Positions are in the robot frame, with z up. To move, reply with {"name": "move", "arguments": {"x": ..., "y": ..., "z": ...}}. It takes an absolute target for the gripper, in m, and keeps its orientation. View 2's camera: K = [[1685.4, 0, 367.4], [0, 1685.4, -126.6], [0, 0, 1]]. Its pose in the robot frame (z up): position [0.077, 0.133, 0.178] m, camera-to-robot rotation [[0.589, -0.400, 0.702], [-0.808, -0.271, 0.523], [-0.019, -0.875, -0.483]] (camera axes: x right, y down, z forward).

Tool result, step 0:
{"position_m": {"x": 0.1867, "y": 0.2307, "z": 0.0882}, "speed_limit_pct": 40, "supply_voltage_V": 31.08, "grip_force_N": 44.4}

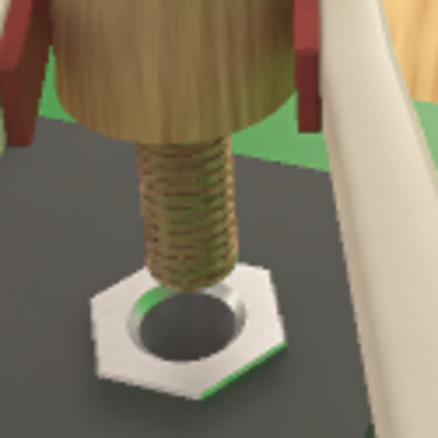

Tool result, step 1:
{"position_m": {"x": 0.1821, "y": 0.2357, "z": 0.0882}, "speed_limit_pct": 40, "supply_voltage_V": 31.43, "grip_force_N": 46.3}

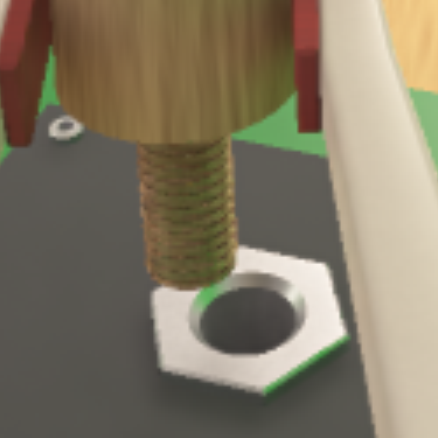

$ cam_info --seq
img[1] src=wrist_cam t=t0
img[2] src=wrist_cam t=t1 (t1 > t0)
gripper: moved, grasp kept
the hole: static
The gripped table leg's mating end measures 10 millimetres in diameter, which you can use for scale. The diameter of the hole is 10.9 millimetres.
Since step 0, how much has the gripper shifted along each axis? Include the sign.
{"x": -0.0046, "y": 0.0050, "z": 0.0000}

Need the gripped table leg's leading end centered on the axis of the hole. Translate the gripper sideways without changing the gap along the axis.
{"name": "move", "arguments": {"x": 0.1874, "y": 0.2331, "z": 0.0882}}
